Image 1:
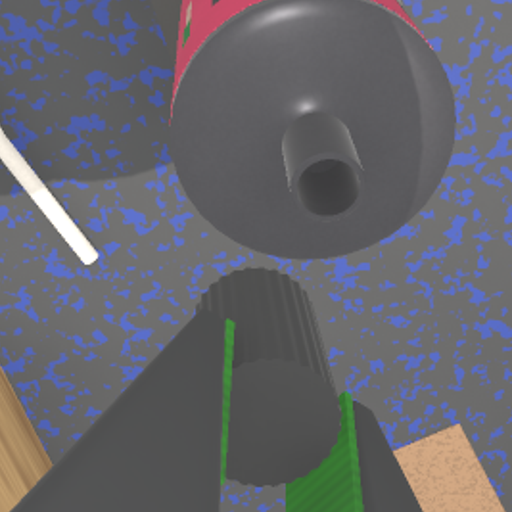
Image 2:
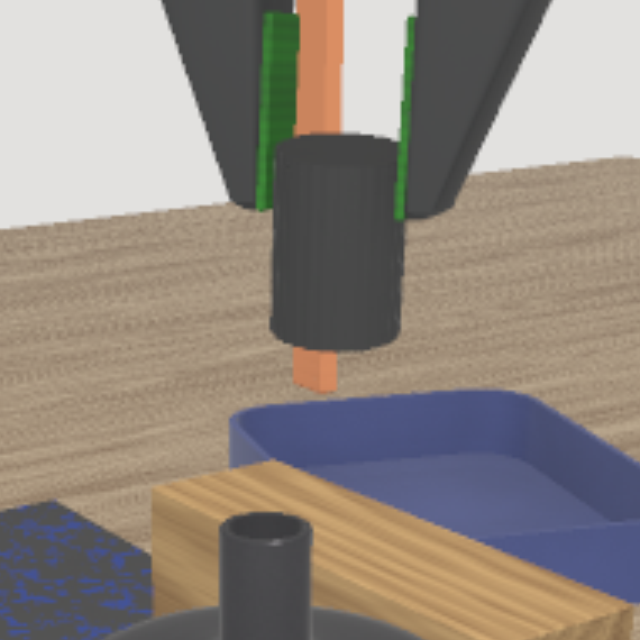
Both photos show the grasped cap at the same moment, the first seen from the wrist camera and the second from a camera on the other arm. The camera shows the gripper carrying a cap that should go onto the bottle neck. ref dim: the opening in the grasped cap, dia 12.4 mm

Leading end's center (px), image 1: (254, 323)
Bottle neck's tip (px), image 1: (328, 188)
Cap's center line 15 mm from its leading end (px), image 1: (262, 383)
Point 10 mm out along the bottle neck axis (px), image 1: (336, 218)
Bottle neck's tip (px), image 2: (265, 526)
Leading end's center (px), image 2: (334, 330)
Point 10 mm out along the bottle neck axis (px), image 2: (266, 450)
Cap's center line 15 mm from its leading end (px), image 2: (339, 215)
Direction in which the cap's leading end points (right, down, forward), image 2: [-0.01, 0.88, 0.48]
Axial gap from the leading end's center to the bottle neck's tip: 22 mm
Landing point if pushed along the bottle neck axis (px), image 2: (331, 494)
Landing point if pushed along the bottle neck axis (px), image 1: (247, 241)
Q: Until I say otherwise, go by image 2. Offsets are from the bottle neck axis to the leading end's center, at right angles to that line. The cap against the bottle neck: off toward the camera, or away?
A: away
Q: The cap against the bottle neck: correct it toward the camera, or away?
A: toward the camera
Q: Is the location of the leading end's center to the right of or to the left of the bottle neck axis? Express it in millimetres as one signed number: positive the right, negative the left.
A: 8
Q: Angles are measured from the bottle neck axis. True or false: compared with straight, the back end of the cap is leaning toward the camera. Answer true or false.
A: true
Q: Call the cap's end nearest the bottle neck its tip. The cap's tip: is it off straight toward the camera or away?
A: Away, by 6°.
